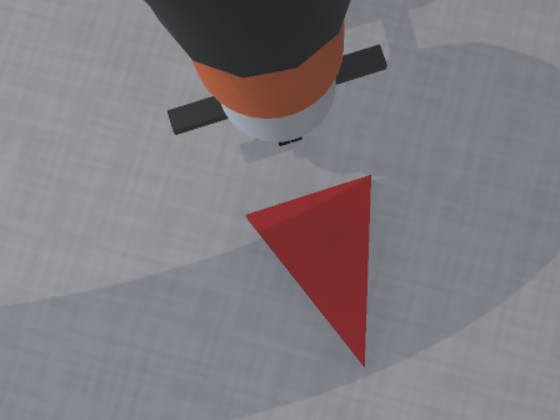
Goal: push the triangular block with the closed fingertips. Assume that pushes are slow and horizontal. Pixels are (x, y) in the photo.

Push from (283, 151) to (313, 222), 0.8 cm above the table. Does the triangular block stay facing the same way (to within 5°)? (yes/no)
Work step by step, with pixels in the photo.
In the photo, it goes mostly down.
The center of mass is at (326, 252).
The push's line passes through the center of mass.
Pushing down, through the center of mass, slides it with almost no turn.
Answer: yes
